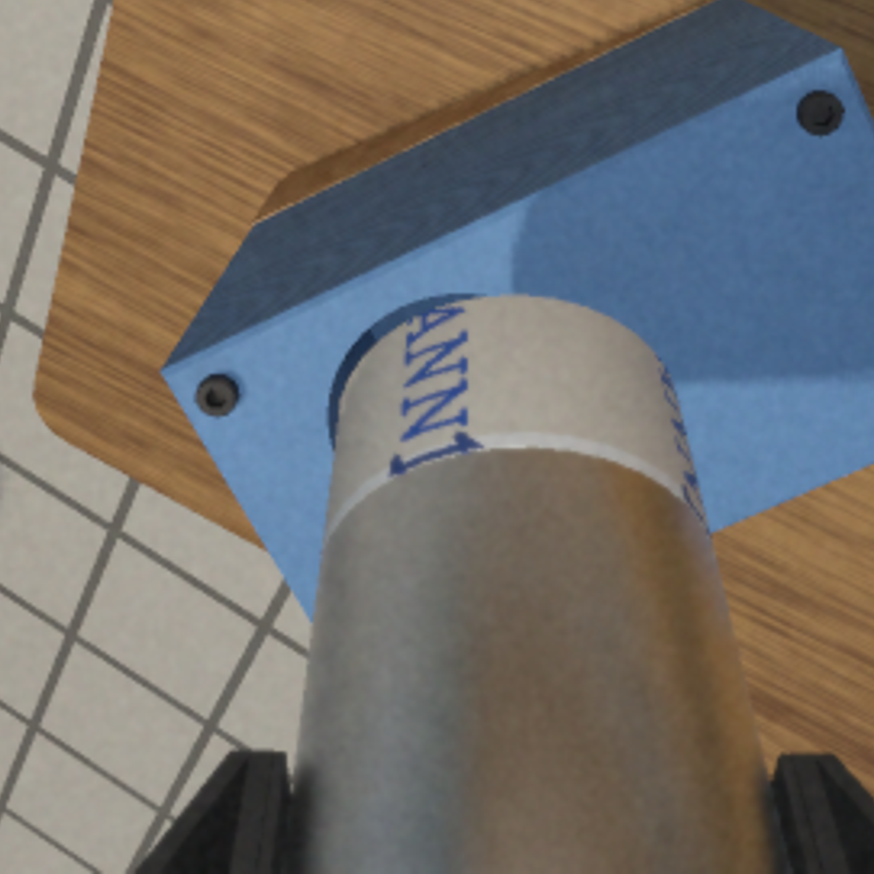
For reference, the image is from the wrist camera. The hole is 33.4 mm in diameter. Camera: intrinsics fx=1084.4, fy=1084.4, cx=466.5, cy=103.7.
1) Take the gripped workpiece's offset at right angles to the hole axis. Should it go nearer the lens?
No

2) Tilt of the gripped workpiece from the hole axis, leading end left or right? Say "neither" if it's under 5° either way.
neither

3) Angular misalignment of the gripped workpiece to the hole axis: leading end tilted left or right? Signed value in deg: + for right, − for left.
-1

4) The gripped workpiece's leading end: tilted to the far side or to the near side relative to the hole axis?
Near side

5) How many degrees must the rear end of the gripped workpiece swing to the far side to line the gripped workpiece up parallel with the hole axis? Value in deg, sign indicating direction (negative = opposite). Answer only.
-18
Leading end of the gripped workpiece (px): [508, 424]
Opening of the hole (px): [462, 421]
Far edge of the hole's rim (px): [463, 542]
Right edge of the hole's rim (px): [598, 421]
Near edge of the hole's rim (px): [461, 293]
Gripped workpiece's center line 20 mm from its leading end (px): [518, 610]
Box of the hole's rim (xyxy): [328, 294, 598, 541]
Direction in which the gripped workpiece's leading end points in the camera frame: [-0.01, -0.50, 0.87]
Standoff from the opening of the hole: 25.7 mm
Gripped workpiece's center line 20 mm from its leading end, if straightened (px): [514, 550]
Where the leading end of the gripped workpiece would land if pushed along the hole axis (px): [502, 318]
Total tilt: 18°
